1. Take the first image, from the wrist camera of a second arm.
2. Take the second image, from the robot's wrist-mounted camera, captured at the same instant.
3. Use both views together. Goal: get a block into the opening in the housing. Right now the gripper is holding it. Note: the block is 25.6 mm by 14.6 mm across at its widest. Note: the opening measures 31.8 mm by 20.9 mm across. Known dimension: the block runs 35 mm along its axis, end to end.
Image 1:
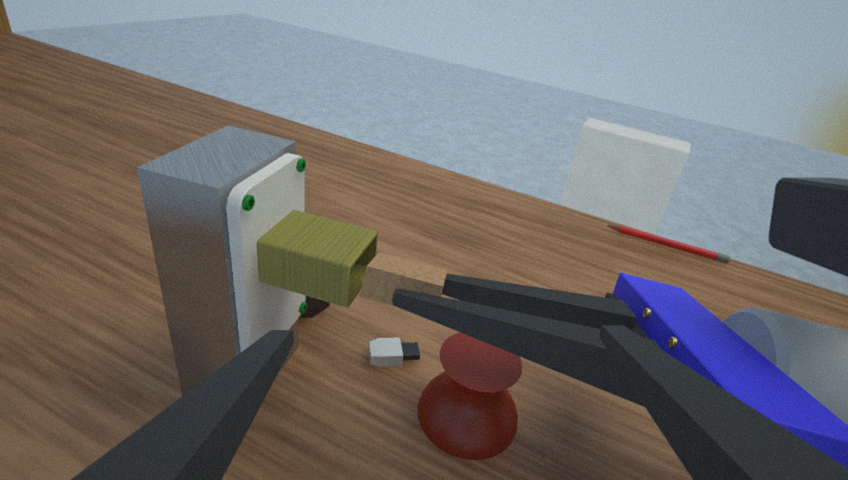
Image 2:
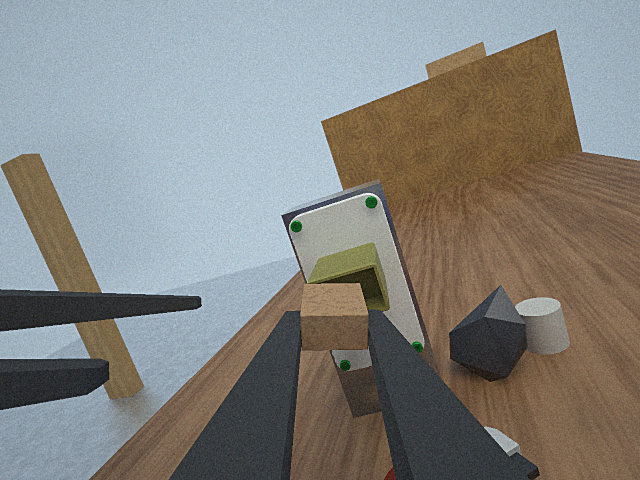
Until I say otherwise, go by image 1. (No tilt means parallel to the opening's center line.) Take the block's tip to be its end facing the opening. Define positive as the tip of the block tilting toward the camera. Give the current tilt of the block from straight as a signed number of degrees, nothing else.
7
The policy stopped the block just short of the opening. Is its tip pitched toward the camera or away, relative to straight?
Its tip is pitched toward the camera.
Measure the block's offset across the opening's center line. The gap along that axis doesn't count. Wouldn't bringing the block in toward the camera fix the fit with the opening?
No
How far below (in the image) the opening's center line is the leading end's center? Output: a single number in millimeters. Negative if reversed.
+1
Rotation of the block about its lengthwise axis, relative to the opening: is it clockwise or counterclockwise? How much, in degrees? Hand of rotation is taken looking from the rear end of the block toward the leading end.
18° clockwise
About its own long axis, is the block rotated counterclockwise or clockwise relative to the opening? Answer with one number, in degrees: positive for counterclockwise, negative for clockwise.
-18
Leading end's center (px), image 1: (369, 273)
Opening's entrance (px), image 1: (363, 268)
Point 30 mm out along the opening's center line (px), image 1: (423, 284)
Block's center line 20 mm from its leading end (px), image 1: (411, 284)
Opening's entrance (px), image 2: (347, 296)
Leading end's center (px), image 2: (332, 298)
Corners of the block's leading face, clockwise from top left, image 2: (304, 283), (359, 282), (359, 312), (304, 313)
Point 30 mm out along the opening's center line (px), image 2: (344, 322)
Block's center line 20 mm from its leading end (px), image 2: (333, 316)
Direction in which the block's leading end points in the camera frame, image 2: [0.00, -0.24, 0.97]
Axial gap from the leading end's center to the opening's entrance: 6 mm
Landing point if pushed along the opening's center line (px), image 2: (333, 294)
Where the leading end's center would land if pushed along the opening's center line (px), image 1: (358, 270)
